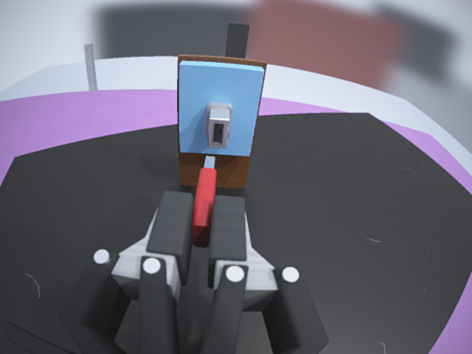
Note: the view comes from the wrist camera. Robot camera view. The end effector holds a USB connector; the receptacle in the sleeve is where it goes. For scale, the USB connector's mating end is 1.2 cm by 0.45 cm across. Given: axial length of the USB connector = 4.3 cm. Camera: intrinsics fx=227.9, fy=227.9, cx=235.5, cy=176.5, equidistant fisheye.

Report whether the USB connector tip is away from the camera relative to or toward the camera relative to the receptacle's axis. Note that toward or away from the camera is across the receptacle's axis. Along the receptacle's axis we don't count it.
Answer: away
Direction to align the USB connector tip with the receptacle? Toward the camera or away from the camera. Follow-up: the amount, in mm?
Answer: toward, 10.6 mm
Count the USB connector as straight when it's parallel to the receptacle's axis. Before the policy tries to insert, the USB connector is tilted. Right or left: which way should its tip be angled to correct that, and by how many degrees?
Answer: Left, 3 degrees
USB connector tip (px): (210, 165)
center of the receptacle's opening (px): (218, 134)
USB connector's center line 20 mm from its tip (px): (206, 193)
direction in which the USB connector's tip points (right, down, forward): [0.00, -0.64, 0.77]
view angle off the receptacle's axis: 29°
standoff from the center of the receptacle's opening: 13.9 mm
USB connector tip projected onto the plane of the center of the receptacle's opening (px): (211, 150)
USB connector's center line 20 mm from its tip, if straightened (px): (208, 193)
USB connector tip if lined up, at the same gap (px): (217, 148)
